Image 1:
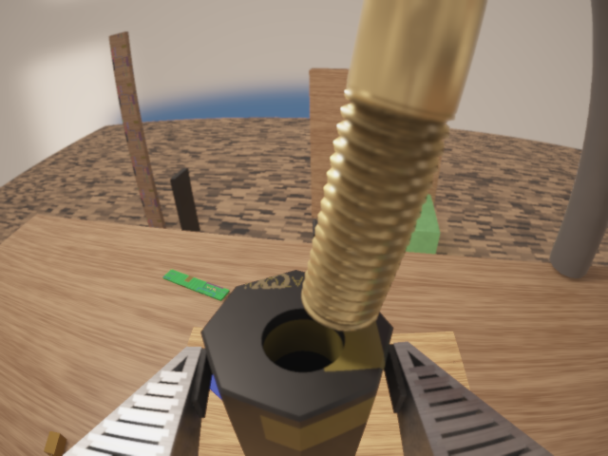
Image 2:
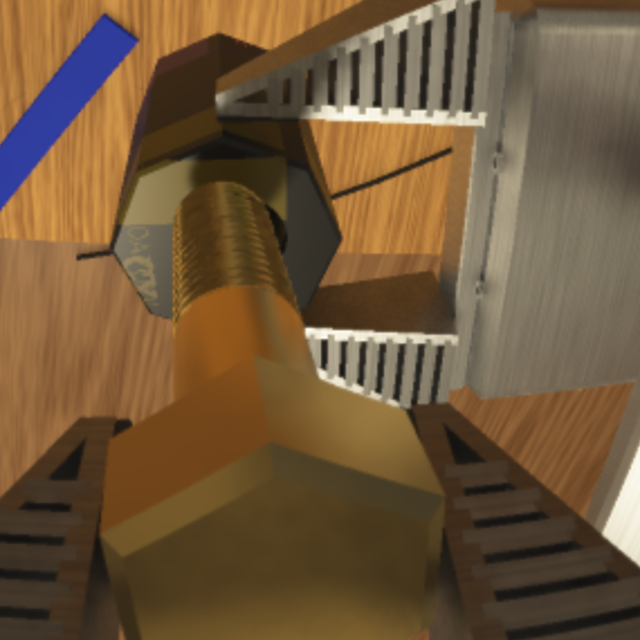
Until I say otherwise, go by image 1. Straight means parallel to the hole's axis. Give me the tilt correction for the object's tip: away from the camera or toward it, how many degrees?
Toward the camera, 2°
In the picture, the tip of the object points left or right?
left
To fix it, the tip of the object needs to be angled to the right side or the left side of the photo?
It needs to be angled to the right side.
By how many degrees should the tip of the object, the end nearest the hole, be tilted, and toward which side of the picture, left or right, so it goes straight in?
9° to the right
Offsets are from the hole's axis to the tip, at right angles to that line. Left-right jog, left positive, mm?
9 mm
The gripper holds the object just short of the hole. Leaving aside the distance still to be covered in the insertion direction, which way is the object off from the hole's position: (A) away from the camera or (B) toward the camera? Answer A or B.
A
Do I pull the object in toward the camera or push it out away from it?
Pull it in toward the camera, 5 mm.
